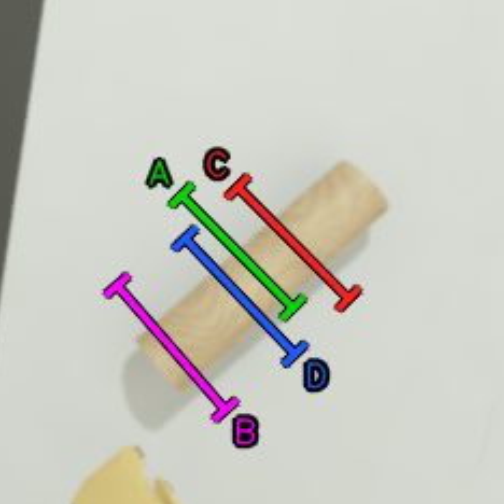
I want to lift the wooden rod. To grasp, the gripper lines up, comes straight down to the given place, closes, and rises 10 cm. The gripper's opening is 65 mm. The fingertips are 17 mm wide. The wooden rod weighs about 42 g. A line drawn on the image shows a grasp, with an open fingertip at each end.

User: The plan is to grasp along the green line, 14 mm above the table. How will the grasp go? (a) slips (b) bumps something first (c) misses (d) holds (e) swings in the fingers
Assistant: d
